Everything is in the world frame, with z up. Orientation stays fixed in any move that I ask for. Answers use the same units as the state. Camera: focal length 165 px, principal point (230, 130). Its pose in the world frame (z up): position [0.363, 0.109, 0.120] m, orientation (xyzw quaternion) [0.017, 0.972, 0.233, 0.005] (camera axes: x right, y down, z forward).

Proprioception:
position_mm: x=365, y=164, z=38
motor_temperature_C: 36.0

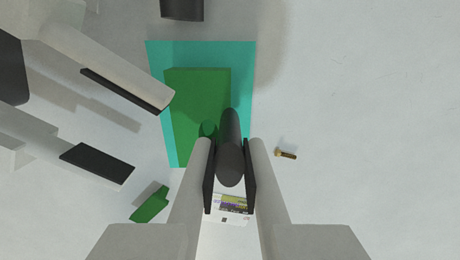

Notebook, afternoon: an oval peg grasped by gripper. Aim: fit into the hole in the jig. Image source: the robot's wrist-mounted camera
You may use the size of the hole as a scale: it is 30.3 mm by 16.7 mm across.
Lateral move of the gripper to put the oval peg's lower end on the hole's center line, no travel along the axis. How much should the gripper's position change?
x=17, y=9, z=0

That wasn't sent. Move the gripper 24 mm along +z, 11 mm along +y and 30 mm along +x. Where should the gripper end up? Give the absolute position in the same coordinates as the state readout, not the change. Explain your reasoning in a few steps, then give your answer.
Now at x=365, y=164, z=38
Move by x=30, y=11, z=24
x: 365 + 30 = 395
y: 164 + 11 = 175
z: 38 + 24 = 62
So: x=395, y=175, z=62
